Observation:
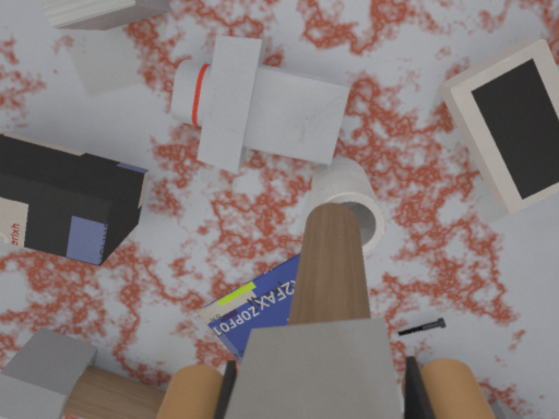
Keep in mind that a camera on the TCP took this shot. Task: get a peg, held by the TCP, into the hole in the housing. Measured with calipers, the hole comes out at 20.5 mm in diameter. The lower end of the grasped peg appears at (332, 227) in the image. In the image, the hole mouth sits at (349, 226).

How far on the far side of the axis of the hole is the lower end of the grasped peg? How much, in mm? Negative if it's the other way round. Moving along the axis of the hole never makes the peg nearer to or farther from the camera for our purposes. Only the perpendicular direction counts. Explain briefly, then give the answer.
Tip at (332, 227), hole at (349, 226)
Gap along the axis ≈ 2.0 mm
Pushed straight in, it lands at (331, 224)
Its miss has a component of 4.3 px toward the camera
Scale that way ≈ 2.35 px/mm
Offset = 4.3 / 2.35 = 1.8 mm
=> -1.8
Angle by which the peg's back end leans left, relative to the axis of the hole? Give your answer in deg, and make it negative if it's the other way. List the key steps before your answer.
Tip at (332, 227)
50 mm back along its center line: (329, 339)
If it were straight, that would be at (349, 345)
The difference has a component of 18.2 px left
At about 4.31 px/mm, that's 18.2 / 4.31 = 4.2 mm
Its back end leans asin(4.2 / 50) = 5° that way, so its tip points right
=> 5
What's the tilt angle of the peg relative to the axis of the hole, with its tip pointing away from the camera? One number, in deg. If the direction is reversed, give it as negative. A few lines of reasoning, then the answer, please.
If it were straight, the peg would be seen about 32° from end-on
It's seen about 30° from end-on
Its back end leans 32 - 30 = 2° toward the camera, so its tip points away from the camera
=> 2
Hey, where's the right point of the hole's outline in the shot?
(376, 221)
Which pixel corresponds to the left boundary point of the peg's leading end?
(306, 230)
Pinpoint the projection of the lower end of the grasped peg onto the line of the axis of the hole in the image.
(350, 228)
